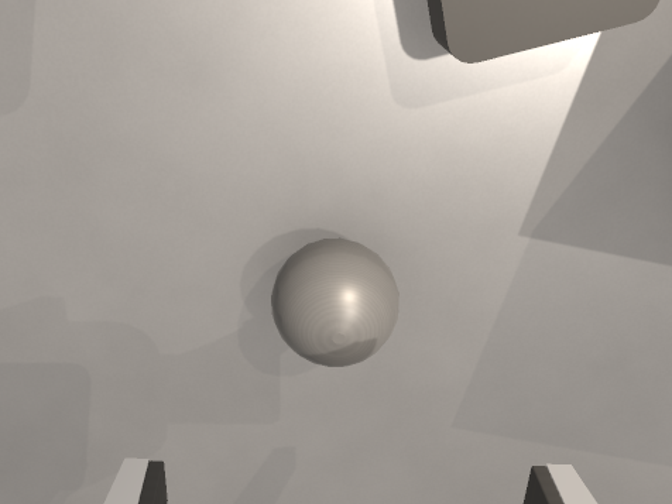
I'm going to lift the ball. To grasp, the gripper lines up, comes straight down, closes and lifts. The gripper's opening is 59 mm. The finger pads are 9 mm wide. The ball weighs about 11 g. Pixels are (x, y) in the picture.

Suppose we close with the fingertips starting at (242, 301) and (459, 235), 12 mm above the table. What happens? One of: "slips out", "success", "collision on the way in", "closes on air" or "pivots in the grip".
success
